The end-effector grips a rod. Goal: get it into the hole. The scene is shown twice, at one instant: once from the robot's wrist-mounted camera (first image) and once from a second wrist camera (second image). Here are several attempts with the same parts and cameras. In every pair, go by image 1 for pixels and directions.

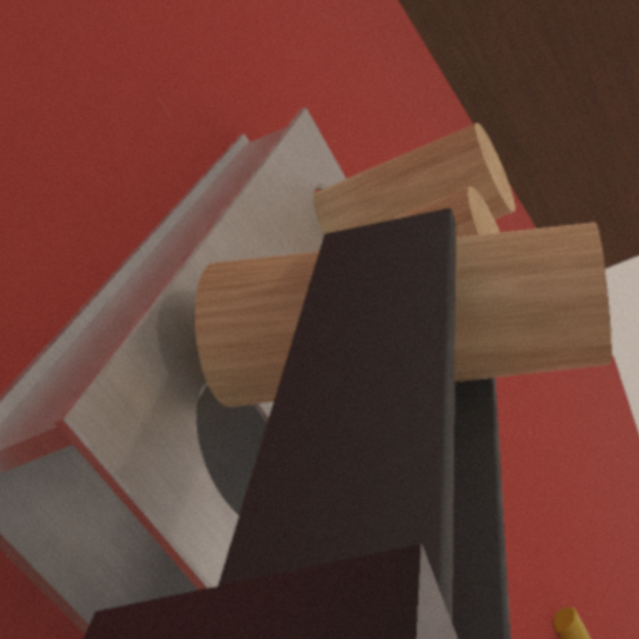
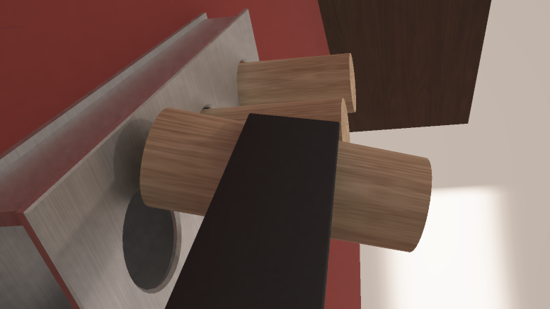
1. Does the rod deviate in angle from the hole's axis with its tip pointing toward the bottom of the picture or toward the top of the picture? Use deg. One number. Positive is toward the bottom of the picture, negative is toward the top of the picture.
-16
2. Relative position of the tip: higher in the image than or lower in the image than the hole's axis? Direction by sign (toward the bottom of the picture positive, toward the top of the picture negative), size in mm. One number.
-19
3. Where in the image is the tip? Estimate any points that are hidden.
[223, 334]

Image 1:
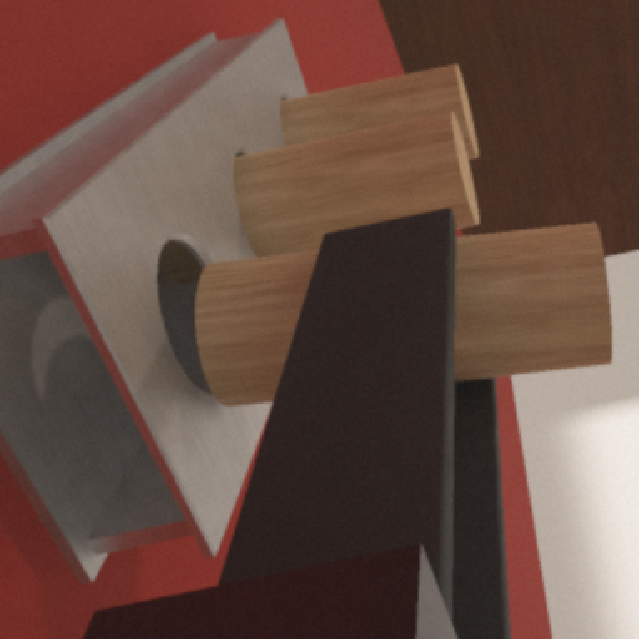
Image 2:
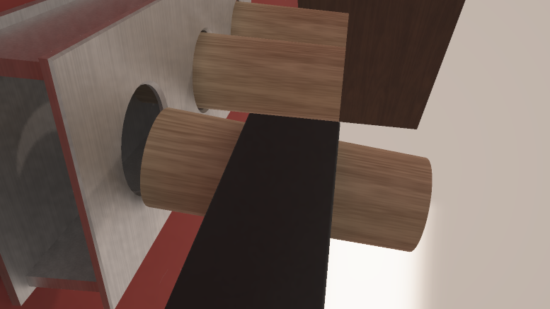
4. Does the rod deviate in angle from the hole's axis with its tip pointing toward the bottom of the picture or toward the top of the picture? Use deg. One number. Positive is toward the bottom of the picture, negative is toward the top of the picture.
-6
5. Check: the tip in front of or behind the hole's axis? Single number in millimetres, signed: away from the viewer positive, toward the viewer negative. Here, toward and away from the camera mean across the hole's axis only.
1
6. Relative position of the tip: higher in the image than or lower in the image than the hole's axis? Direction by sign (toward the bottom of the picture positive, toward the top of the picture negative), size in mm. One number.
4
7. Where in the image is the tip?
[223, 334]

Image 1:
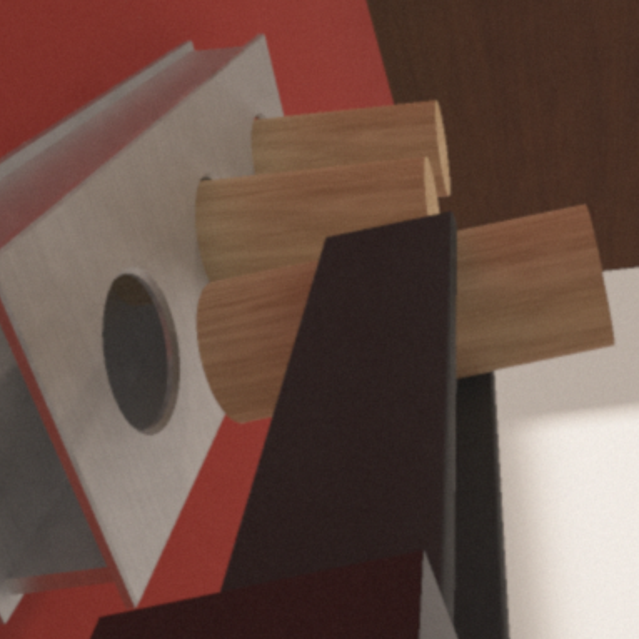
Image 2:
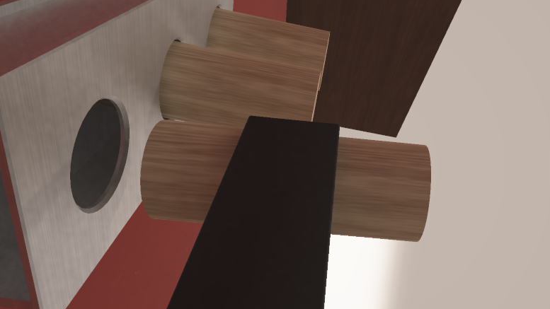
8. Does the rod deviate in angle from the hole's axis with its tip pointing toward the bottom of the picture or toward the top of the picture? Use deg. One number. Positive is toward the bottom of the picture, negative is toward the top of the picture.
5
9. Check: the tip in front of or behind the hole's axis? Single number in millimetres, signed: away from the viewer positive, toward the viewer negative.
6
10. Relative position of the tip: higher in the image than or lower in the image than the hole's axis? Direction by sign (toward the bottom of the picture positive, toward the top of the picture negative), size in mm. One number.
2
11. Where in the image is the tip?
[230, 352]

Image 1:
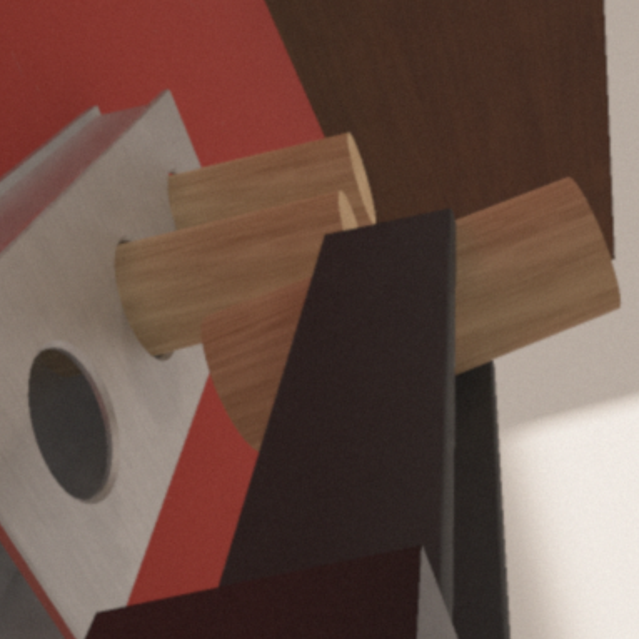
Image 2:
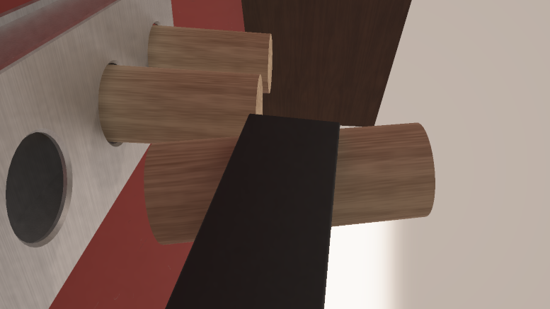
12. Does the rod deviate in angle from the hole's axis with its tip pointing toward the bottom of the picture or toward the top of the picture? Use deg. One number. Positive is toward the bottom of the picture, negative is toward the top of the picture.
7
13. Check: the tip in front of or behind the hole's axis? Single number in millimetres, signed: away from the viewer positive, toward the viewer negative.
0
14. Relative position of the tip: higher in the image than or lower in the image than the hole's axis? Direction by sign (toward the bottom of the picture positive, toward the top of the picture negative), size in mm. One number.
1
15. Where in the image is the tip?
[237, 383]

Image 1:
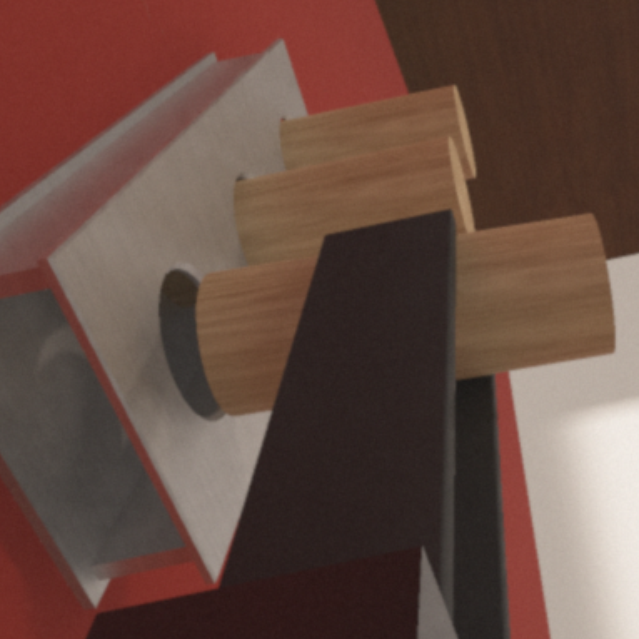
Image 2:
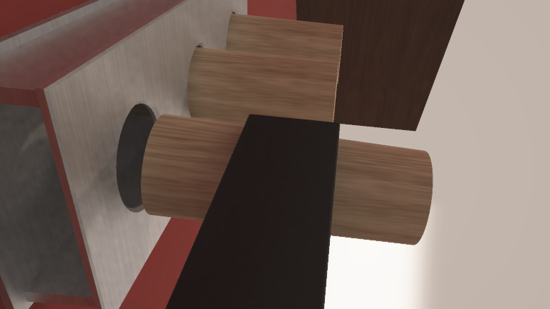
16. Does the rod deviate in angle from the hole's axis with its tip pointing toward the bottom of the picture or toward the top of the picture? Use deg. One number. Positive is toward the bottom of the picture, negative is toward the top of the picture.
-3
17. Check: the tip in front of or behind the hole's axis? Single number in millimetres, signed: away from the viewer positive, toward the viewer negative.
-2
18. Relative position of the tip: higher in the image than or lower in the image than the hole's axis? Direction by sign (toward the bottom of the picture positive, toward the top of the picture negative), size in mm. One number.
1
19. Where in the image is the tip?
[224, 344]

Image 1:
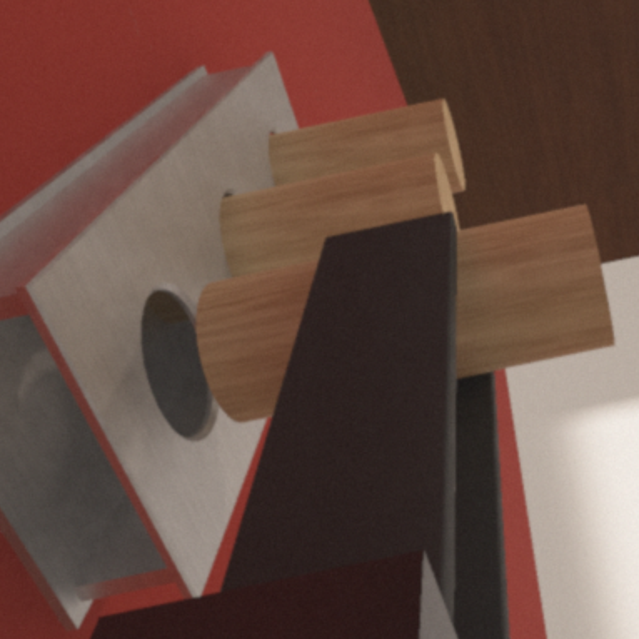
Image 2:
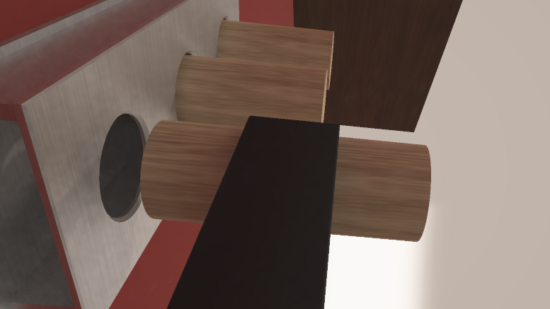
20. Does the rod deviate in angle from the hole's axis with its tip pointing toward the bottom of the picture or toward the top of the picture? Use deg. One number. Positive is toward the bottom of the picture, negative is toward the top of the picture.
0
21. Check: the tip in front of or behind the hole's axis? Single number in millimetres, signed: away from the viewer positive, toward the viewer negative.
0
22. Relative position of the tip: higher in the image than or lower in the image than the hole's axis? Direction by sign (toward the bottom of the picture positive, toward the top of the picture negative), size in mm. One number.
0
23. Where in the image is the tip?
[230, 352]
